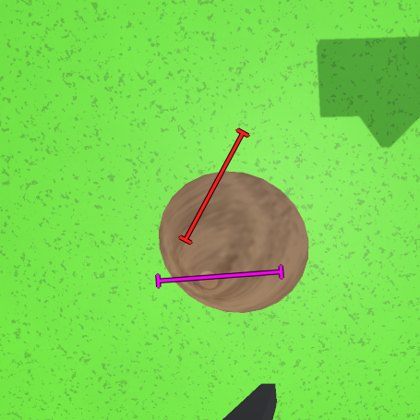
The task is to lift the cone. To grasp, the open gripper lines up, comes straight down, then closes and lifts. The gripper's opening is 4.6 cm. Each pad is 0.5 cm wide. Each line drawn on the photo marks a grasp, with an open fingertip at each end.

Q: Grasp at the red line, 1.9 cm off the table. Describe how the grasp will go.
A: A finger hits the cone on the way in.
